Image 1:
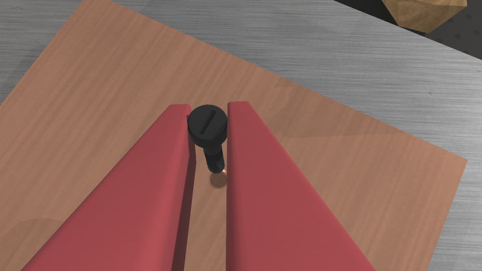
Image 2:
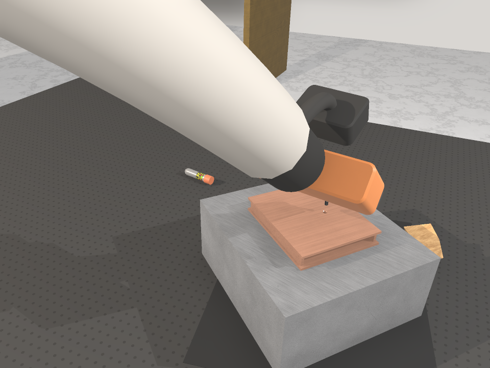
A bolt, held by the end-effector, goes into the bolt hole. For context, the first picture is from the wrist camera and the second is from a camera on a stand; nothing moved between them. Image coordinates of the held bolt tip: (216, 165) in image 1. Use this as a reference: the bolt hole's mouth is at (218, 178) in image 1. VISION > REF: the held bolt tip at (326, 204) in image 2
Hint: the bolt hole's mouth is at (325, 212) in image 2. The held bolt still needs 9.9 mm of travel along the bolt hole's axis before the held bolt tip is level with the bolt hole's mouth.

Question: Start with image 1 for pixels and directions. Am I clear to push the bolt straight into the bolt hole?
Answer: Yes. It's lined up and straight, so guide it straight in.
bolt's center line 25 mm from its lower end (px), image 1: (207, 122)
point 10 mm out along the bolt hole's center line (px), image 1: (215, 165)
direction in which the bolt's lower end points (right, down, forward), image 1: [0.02, 0.38, 0.93]
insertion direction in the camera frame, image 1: [0.02, 0.38, 0.93]
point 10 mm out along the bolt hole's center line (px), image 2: (326, 204)
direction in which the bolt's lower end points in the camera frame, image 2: [-0.02, 0.86, 0.52]
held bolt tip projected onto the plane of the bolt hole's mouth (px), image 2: (325, 212)
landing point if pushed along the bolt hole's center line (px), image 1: (218, 178)
